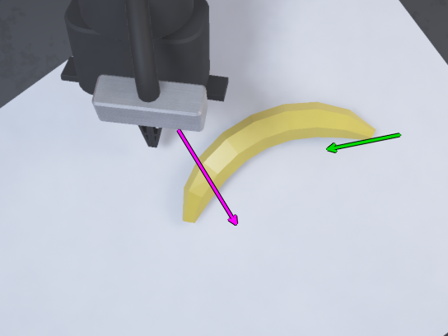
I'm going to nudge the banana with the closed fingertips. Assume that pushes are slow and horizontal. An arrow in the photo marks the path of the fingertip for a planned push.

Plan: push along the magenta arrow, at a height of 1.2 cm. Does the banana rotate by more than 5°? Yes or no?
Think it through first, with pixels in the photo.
The push goes from [178, 130] to [235, 223].
In the photo, it goes mostly down.
The center of mass is at [264, 142].
The push's line passes left of the center of mass.
Pushing down, left of the center of mass, turns it counterclockwise.
Answer: Yes
